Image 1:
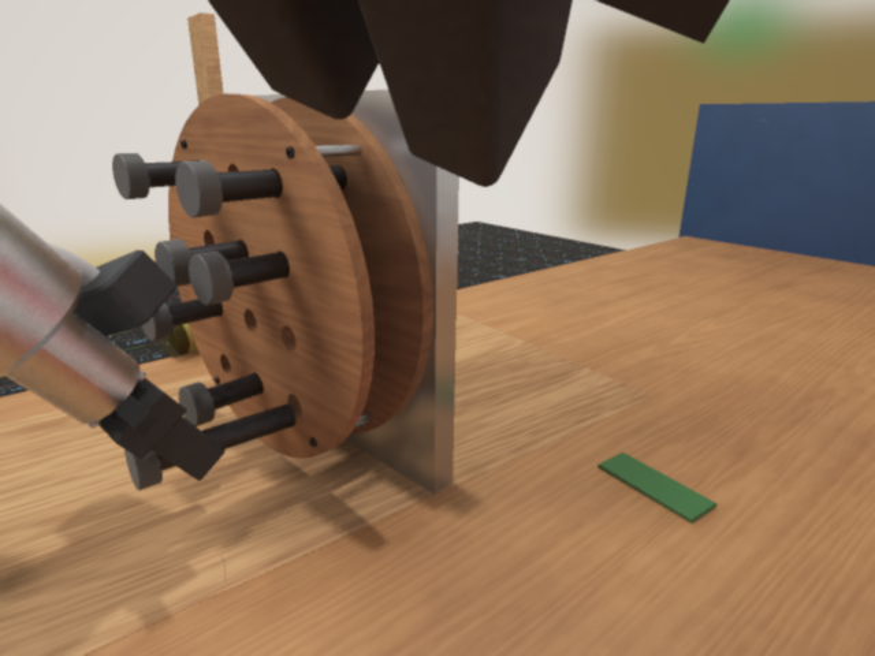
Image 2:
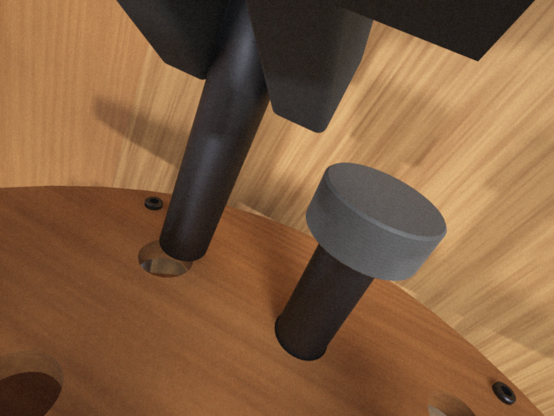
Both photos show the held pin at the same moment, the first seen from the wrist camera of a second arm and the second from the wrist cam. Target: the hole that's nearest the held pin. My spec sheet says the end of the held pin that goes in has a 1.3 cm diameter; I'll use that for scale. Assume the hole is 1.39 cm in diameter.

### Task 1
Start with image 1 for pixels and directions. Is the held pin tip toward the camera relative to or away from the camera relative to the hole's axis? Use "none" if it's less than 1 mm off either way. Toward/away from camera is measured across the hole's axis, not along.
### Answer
Away

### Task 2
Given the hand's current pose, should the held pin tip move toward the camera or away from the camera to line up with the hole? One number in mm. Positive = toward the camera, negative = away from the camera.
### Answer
3.9

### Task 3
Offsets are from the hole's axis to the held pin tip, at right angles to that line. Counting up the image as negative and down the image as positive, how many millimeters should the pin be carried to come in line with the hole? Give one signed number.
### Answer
-3.8 mm

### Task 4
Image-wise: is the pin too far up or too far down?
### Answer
Too far down

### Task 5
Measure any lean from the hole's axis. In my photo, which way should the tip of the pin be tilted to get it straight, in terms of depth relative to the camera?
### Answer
Away from the camera

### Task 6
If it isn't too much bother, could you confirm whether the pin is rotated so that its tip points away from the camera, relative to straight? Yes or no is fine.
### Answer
No
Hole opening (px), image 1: x=294, y=405
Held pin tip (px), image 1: x=290, y=414
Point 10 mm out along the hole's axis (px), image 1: x=278, y=412
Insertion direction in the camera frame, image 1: [0.69, -0.24, 0.68]
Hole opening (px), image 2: x=166, y=257
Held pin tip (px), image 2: x=183, y=242
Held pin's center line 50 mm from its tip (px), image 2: x=248, y=61
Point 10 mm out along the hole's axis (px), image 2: x=172, y=228
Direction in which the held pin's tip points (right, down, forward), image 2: [-0.39, 0.74, 0.54]
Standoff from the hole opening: 2.4 mm
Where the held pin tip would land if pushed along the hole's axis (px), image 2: x=182, y=249
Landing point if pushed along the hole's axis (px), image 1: x=294, y=413

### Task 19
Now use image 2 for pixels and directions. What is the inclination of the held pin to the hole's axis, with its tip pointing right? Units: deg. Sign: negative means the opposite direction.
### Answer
-4

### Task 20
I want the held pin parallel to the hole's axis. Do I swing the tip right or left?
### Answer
Right
